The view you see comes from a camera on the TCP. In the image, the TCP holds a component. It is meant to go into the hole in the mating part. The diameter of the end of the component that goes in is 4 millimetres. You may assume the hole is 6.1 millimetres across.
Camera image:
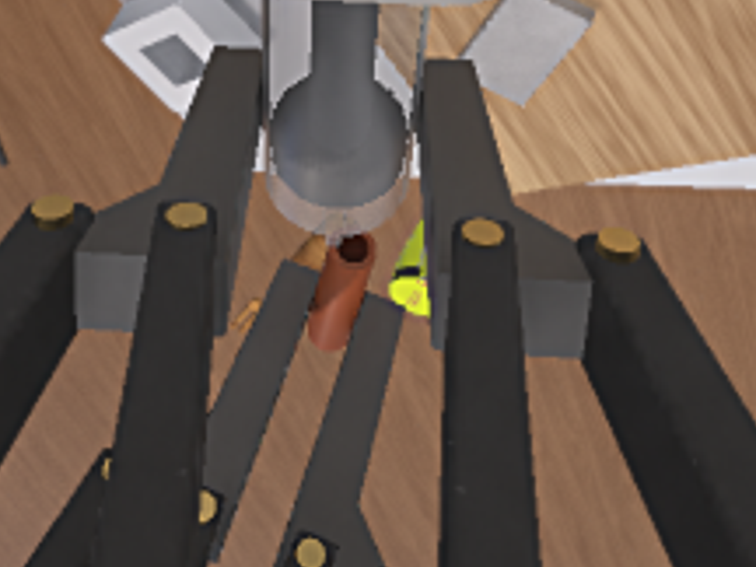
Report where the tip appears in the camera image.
x=333, y=238
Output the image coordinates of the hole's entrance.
x=352, y=247
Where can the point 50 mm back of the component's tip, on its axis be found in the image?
x=343, y=51
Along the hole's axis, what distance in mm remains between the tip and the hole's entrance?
12.8 mm
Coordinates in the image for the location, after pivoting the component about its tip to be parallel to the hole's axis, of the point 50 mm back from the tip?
x=382, y=50
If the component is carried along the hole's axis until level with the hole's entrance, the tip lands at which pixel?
x=323, y=277
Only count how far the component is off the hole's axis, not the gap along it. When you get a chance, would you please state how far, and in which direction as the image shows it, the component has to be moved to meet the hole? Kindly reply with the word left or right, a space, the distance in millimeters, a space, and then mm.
right 3.6 mm
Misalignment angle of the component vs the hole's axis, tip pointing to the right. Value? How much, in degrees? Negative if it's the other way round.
6
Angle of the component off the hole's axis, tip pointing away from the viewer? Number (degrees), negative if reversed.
2
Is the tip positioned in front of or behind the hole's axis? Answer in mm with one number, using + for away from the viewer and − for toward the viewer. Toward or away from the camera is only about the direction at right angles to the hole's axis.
-7.2
